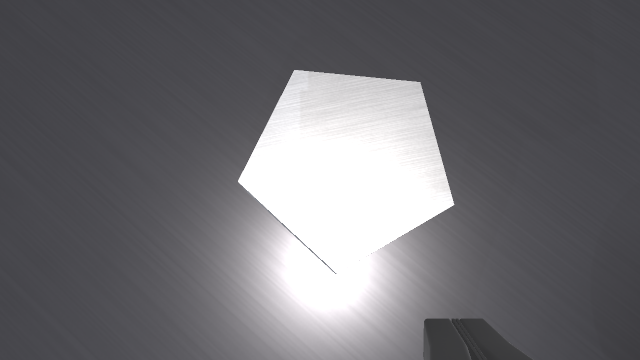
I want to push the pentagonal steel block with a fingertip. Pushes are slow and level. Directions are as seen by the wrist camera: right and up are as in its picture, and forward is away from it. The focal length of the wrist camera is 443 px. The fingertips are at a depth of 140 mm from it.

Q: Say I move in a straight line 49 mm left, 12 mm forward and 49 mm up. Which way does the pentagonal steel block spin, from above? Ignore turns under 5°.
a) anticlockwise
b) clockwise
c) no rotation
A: b

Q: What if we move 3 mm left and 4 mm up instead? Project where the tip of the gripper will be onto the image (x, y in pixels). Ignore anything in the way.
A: [443, 325]
